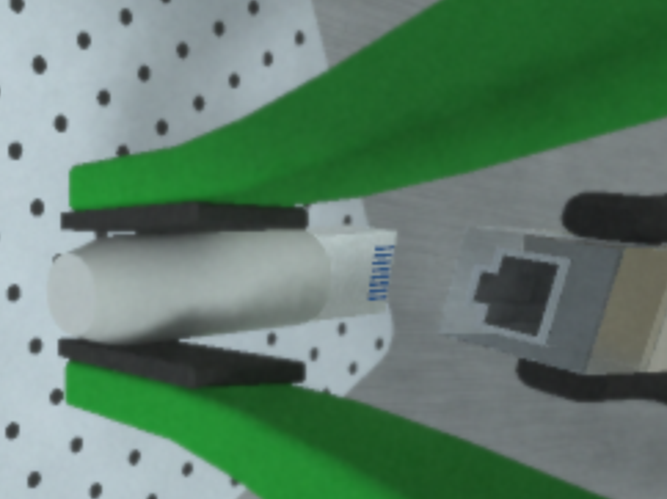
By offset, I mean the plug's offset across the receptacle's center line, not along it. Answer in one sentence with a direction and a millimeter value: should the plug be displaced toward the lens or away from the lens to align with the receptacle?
It should be displaced 2.1 mm away from the lens.
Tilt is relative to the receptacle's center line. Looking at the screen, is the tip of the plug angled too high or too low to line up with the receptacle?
Too high
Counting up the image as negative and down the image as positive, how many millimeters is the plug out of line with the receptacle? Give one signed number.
-3.8 mm
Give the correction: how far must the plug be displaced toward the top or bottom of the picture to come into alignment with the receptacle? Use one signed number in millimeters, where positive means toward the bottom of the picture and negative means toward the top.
+3.8 mm
